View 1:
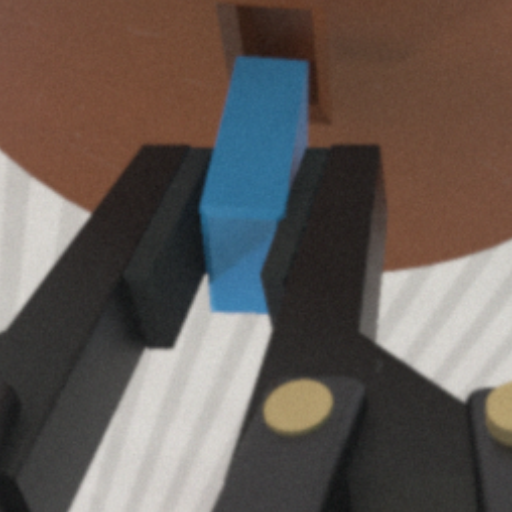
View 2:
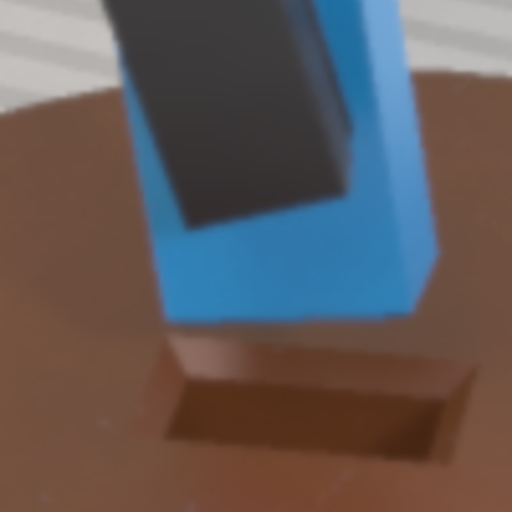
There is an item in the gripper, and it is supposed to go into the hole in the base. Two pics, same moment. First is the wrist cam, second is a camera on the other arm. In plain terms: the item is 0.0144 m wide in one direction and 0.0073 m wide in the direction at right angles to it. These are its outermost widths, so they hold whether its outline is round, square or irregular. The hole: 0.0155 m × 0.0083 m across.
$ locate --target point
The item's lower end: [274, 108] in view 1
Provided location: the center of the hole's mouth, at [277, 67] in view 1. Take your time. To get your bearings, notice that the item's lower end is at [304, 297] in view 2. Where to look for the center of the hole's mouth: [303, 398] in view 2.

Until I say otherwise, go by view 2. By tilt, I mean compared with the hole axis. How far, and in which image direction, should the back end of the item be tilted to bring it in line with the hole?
8° to the right

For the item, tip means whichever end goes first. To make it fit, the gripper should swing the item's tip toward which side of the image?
Left

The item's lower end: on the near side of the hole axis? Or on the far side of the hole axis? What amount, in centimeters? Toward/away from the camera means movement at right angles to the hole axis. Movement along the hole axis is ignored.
far side, 0.04 cm

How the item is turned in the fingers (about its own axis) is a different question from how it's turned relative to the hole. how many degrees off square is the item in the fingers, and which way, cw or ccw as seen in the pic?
9° cw

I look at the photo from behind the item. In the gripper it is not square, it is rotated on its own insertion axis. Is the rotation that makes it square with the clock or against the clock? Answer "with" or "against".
against

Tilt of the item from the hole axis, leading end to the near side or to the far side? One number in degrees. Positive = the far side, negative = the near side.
-3

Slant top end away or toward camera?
toward

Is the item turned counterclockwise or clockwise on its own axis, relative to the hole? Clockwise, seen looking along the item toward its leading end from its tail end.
clockwise

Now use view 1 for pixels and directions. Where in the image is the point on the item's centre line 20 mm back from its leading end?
[251, 234]

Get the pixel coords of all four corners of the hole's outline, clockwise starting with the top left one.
[232, 14], [310, 19], [318, 114], [248, 111]

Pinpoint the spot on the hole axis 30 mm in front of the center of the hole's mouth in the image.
[237, 284]

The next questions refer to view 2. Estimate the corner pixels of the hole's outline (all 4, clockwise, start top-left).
[188, 351], [446, 373], [425, 447], [158, 423]

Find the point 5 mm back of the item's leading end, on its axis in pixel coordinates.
[290, 219]

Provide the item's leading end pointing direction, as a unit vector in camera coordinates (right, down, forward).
[0.18, 0.89, 0.41]

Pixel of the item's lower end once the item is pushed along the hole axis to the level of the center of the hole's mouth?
[305, 394]

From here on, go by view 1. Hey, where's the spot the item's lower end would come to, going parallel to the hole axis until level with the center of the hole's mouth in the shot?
[281, 67]
